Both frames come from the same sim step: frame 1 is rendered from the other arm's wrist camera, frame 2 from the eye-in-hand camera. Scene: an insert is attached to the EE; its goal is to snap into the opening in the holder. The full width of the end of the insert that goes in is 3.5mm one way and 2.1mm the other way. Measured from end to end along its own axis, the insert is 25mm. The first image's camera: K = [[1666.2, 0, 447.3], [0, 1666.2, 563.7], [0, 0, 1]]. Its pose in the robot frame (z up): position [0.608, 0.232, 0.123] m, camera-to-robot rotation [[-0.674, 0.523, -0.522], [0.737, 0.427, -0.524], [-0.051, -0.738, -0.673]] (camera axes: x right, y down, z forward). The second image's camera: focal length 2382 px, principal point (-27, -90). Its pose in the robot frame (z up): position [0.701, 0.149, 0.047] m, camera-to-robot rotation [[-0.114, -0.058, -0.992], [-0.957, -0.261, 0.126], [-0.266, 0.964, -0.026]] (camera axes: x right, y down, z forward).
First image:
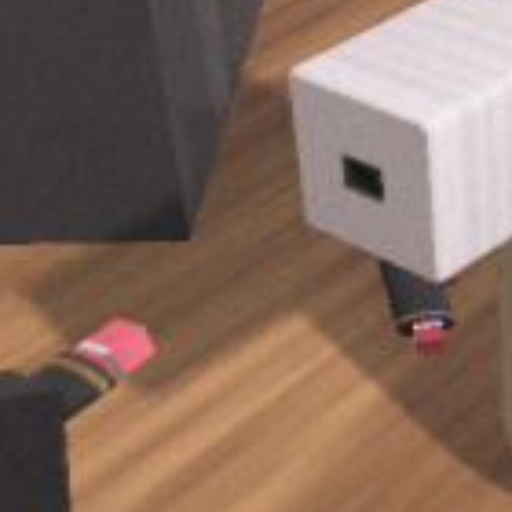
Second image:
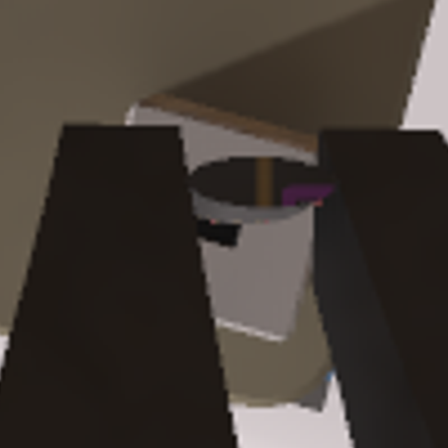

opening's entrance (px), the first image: (362, 178)
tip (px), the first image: (136, 334)
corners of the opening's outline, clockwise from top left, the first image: (342, 155), (380, 171), (383, 201), (345, 185)
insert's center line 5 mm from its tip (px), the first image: (82, 373)
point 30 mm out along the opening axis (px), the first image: (49, 358)
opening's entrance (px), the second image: (211, 220)
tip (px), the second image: (239, 205)
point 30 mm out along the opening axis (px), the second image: (203, 257)
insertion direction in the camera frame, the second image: [0.11, 0.06, 0.99]
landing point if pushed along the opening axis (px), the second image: (240, 185)
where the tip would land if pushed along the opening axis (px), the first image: (354, 207)
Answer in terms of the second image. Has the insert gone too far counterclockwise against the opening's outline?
Yes
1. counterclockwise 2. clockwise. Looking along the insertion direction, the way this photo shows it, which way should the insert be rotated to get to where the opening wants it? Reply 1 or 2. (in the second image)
2
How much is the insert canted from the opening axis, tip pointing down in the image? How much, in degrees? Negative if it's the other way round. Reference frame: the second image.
6
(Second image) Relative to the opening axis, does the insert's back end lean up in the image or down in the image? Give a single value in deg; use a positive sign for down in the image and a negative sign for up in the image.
-6
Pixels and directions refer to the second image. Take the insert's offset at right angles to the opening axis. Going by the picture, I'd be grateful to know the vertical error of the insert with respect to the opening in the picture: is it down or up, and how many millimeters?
Up, 2.5 mm
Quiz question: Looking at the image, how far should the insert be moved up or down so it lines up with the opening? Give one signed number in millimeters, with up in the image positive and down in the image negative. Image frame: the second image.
-2.5 mm
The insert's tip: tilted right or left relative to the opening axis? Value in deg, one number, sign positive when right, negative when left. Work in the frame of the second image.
-3
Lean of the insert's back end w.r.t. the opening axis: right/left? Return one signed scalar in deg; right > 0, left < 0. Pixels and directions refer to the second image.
3
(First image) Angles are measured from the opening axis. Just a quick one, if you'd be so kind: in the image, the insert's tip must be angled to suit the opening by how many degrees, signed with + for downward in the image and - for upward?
+5°
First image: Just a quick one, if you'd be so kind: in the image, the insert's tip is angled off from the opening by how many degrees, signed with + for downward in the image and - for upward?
-5°
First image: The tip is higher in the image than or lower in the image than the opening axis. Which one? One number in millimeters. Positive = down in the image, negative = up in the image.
1.6
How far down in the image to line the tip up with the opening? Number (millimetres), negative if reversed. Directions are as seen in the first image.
-1.6
